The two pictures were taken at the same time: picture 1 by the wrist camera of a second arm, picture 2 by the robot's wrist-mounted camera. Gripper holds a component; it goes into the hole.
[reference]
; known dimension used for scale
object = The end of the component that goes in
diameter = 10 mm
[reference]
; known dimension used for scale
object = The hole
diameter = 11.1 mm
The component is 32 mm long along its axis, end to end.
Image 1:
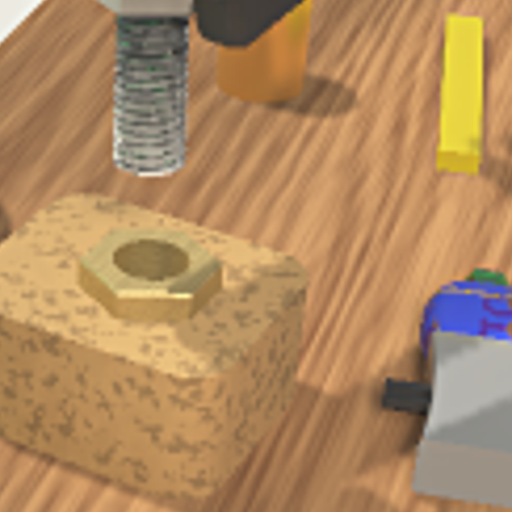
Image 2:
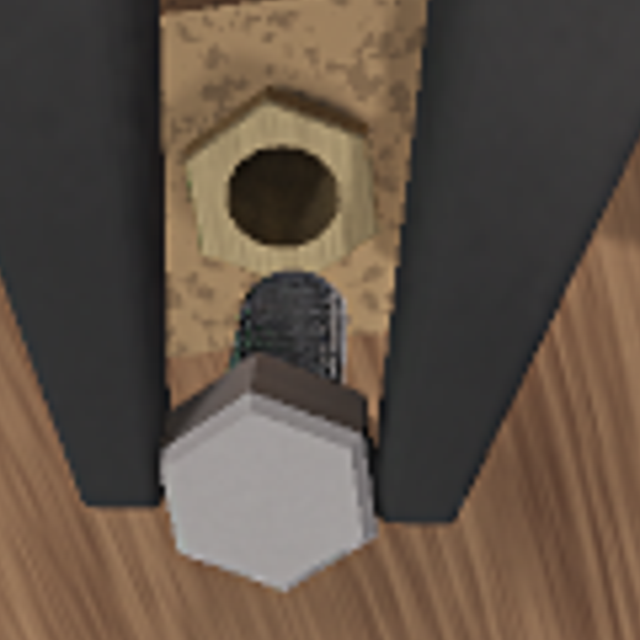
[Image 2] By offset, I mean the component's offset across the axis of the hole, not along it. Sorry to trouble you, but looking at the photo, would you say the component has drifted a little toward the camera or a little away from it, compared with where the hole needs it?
away

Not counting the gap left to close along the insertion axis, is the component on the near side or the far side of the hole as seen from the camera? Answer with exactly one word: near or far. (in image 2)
far

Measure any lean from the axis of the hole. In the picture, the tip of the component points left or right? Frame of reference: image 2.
right

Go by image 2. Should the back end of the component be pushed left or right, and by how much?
Right, 2.8°

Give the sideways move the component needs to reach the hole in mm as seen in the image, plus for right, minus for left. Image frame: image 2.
-1.5 mm
